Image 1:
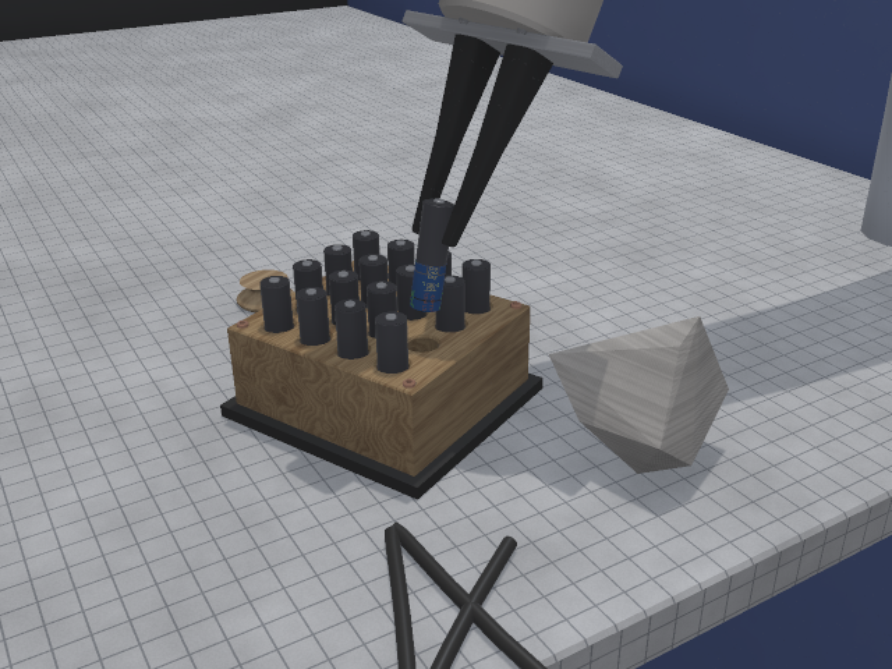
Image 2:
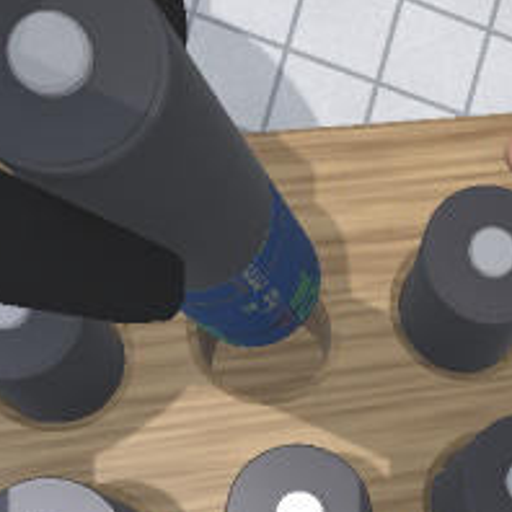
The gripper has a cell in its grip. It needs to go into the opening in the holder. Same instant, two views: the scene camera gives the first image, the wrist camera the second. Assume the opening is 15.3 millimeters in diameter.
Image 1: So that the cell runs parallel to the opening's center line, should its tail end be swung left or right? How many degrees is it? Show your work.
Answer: Tip at (424, 307)
50 mm back along its center line: (439, 202)
If it were straight, that would be at (422, 205)
The difference has a component of 16.5 px right
At about 2.25 px/mm, that's 16.5 / 2.25 = 7.3 mm
Its tail end leans asin(7.3 / 50) = 8° that way, so its tip points left
So: left, 8 degrees

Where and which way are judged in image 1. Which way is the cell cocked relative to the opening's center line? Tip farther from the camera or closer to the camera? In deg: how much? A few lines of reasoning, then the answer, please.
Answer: If it were straight, the cell would be seen about 63° from end-on
It's seen about 71° from end-on
Its tail end leans 71 - 63 = 8° farther from the camera, so its tip points closer to the camera
So: closer, 8 degrees

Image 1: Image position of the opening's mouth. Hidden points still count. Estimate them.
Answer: (422, 343)

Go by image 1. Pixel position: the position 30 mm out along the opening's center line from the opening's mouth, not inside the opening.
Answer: (421, 286)

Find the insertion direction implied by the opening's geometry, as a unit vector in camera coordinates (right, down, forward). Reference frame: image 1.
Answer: [0.01, 0.88, 0.47]

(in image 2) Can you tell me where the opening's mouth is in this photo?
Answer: (264, 329)

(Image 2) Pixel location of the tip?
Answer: (250, 277)

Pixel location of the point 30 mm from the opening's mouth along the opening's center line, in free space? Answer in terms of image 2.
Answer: (255, 260)

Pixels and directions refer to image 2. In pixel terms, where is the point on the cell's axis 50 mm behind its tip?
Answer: (54, 58)

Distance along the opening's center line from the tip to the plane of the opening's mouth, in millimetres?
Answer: 19.2 mm

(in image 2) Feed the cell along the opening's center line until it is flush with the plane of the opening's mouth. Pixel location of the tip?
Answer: (256, 319)

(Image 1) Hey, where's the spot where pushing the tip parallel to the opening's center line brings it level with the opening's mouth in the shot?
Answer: (425, 343)

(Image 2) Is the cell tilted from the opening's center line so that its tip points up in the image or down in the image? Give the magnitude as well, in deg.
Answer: down, 1 degree
